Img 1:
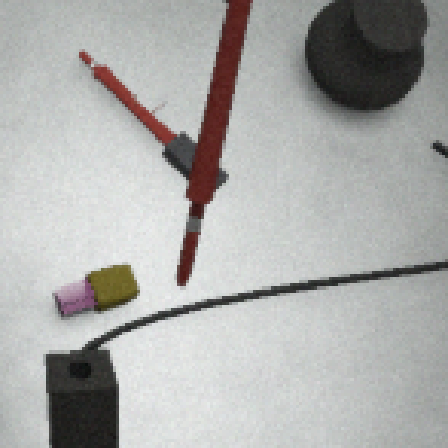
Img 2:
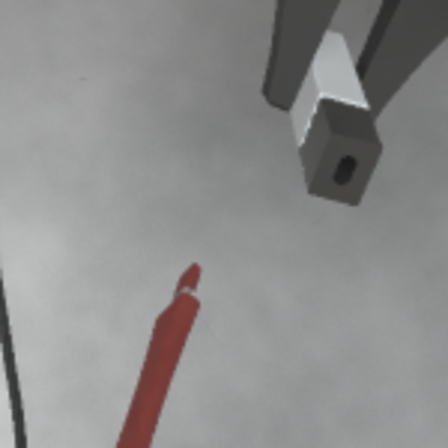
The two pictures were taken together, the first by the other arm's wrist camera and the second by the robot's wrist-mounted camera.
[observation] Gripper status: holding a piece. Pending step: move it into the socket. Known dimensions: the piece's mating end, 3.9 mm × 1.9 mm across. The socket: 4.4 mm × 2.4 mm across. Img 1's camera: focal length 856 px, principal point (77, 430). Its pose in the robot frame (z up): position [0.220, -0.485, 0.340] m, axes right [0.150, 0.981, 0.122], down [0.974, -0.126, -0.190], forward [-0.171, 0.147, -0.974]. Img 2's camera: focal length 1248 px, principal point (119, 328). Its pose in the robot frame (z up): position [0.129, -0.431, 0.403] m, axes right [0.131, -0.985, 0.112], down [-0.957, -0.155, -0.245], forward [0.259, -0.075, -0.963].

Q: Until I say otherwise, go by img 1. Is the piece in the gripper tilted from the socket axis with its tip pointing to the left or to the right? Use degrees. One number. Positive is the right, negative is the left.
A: -10
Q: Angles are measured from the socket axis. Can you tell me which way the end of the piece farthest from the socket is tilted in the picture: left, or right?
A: Right
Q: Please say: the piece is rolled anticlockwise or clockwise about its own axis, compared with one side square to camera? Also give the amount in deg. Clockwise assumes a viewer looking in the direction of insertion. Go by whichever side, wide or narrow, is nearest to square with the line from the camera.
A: Can't tell exactly from this view: probably between 33° clockwise and 11° anticlockwise. A closer look or another angle would help.
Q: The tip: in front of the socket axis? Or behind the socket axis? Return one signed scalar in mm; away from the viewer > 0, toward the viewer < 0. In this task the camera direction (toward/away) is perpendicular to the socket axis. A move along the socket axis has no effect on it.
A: 22
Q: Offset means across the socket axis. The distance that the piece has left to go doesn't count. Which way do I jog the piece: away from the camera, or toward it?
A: toward
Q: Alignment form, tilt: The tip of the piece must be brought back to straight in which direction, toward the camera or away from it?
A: The tip must be brought back 6° away from the camera.
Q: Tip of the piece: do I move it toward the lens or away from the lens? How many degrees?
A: Away from the lens, 6°
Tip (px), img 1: (181, 284)
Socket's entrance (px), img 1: (80, 369)
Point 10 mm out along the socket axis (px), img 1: (77, 284)
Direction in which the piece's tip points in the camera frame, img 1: [-0.15, 0.89, 0.43]
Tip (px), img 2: (192, 269)
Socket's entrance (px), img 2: (344, 170)
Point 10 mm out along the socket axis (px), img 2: (354, 205)
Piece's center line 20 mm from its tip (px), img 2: (164, 350)
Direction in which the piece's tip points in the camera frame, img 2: [0.22, -0.56, 0.80]
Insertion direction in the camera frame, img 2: [0.02, -0.55, 0.83]
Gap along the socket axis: 1 mm
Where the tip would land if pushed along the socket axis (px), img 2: (192, 266)
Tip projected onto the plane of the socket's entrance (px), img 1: (181, 291)
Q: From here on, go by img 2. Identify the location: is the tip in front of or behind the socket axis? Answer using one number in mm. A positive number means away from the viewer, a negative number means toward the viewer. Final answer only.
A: 11
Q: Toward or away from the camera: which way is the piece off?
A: Away from the camera
